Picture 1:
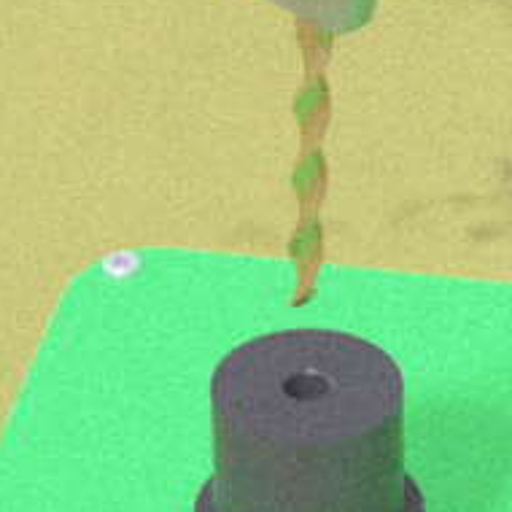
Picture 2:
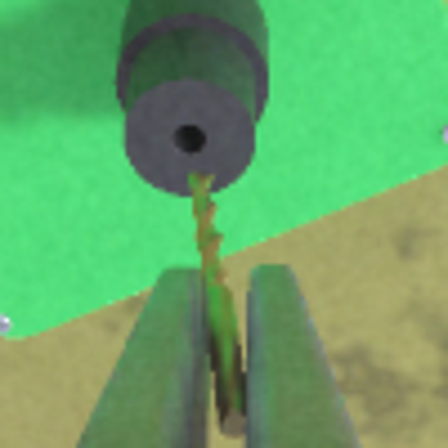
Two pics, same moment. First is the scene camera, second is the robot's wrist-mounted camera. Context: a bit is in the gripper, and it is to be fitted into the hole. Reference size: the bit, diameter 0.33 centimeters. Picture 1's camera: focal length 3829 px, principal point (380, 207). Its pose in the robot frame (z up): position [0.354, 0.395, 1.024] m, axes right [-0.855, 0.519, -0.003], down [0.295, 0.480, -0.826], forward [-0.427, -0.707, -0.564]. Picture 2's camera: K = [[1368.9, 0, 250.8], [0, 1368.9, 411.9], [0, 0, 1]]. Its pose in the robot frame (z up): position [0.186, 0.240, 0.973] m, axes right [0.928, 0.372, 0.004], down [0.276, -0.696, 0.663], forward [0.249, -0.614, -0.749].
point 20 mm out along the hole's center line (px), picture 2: (184, 223)
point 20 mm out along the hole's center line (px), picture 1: (303, 206)
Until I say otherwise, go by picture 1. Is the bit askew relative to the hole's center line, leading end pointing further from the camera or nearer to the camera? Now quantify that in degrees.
further, 8°
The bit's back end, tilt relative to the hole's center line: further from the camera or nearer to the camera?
nearer
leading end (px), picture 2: (201, 177)
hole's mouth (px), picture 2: (189, 140)
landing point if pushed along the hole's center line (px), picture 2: (203, 131)
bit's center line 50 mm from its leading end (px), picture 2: (231, 393)
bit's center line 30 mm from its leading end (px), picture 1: (314, 43)
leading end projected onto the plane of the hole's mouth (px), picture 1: (305, 400)
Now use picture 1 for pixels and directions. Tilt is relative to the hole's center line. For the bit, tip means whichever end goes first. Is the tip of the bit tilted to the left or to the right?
The tip is tilted to the left.
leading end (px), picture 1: (303, 298)
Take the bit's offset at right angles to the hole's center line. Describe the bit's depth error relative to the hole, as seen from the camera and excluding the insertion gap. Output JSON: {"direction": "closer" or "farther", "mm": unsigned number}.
{"direction": "closer", "mm": 2.3}
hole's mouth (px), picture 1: (306, 385)
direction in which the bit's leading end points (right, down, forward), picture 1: [-0.04, 0.74, 0.67]
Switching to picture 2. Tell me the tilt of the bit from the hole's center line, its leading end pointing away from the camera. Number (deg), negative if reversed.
7
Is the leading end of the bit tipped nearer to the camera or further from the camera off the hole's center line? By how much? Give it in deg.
further, 7°
